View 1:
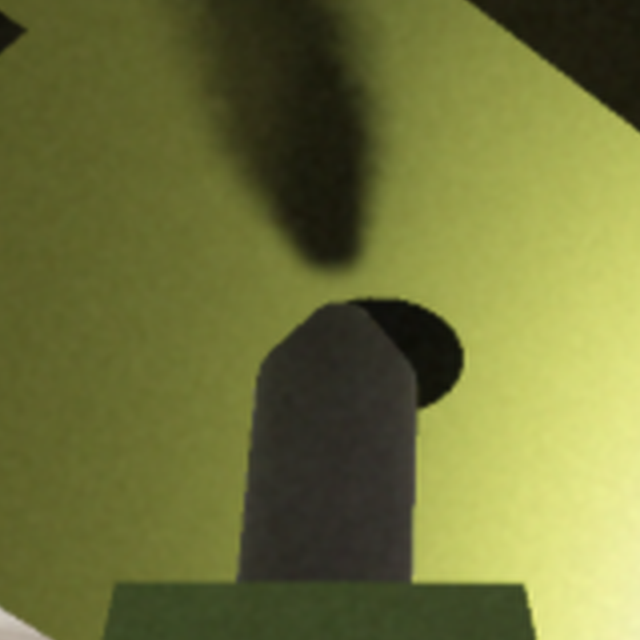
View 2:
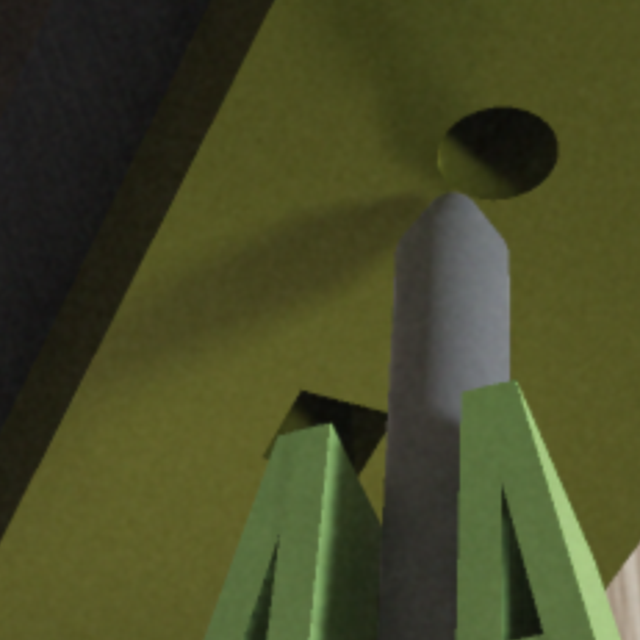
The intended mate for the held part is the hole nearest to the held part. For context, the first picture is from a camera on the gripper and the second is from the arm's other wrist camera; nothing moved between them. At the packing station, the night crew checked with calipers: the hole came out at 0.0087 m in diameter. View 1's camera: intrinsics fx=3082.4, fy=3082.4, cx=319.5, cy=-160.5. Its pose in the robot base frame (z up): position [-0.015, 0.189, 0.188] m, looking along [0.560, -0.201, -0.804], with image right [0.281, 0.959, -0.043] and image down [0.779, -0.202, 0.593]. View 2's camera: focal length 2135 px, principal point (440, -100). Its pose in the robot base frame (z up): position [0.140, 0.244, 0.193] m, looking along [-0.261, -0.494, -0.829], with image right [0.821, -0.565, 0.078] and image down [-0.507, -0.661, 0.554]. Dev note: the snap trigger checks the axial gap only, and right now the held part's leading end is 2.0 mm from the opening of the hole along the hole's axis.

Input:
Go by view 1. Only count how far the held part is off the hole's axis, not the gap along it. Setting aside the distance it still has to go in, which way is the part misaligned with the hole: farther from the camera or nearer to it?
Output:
Nearer

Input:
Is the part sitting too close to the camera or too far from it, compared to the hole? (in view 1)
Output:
Too close

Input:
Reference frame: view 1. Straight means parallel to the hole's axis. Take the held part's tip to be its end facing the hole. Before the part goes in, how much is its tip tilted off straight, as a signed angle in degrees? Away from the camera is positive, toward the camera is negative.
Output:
+6°
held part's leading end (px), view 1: (340, 326)
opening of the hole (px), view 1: (379, 357)
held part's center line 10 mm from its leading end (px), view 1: (332, 464)
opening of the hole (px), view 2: (498, 154)
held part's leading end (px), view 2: (452, 209)
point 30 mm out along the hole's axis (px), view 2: (548, 482)
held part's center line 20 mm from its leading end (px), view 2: (448, 429)
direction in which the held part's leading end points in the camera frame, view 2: [0.02, -0.58, 0.81]
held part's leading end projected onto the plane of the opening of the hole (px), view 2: (450, 190)
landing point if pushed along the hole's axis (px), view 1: (342, 297)

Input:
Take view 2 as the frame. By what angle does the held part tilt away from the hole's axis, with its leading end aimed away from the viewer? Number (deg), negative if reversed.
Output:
-1

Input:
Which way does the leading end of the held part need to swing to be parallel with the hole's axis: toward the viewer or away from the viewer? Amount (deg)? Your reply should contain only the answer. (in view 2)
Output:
1° away
